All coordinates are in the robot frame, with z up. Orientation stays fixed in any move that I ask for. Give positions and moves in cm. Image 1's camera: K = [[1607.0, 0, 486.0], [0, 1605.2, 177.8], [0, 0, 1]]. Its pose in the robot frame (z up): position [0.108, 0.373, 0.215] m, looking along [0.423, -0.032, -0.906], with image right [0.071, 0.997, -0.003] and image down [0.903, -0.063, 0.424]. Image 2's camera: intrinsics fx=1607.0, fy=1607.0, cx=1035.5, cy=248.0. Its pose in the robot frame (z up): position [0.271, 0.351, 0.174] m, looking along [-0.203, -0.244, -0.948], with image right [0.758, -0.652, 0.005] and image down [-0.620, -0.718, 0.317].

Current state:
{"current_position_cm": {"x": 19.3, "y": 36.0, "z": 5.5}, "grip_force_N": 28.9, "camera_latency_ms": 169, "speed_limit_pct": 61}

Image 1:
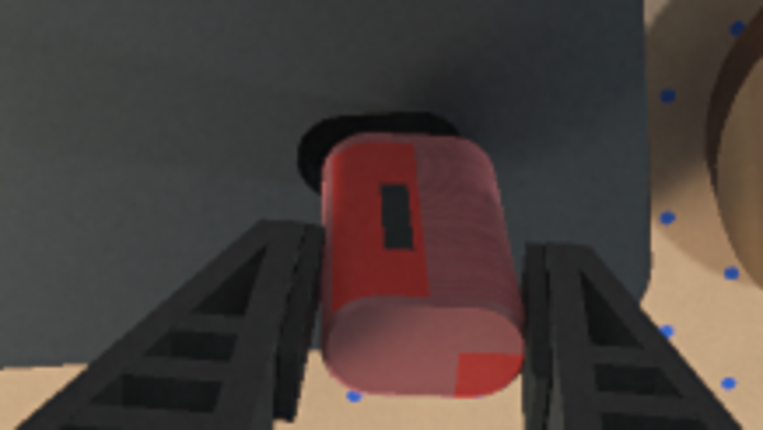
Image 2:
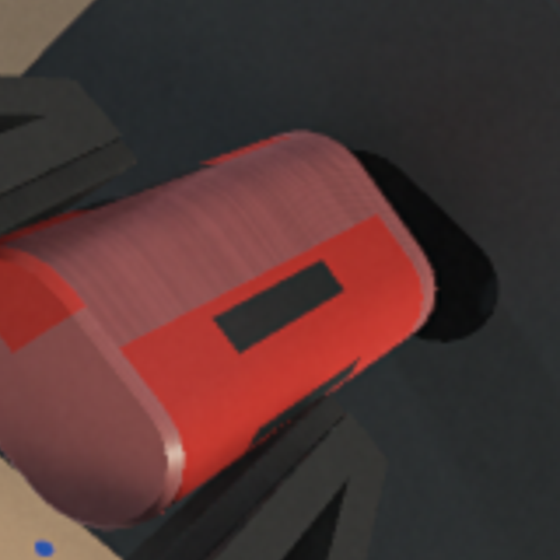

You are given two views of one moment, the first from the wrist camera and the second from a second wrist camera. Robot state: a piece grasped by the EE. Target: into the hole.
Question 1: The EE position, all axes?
{"x": 19.3, "y": 36.0, "z": 5.5}
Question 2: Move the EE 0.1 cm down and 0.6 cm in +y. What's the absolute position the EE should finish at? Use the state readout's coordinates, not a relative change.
{"x": 19.3, "y": 36.6, "z": 5.4}
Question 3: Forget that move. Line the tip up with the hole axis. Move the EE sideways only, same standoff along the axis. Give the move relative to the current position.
{"x": 0.0, "y": -0.4, "z": 0.0}
